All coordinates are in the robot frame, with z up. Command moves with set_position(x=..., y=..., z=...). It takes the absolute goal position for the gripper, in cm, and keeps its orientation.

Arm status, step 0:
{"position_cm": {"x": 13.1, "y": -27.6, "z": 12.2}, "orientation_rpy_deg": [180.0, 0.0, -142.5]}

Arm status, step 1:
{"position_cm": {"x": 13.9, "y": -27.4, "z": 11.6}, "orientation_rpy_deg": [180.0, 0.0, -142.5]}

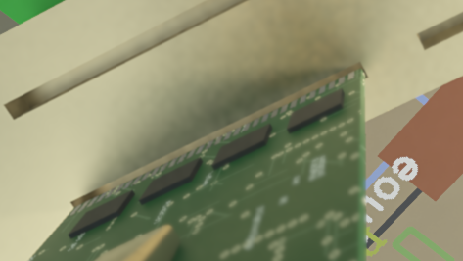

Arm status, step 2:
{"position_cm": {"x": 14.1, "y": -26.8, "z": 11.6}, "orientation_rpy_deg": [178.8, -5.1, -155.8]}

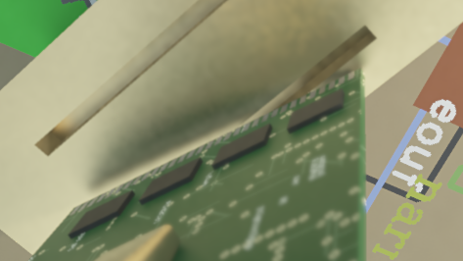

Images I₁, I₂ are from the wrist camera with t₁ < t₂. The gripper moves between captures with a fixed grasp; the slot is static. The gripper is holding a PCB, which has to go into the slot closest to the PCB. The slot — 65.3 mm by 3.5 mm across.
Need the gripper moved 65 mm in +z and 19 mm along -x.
set_position(x=12.2, y=-26.8, z=18.1)
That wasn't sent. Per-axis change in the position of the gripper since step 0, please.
{"x": 1.0, "y": 0.8, "z": -0.6}
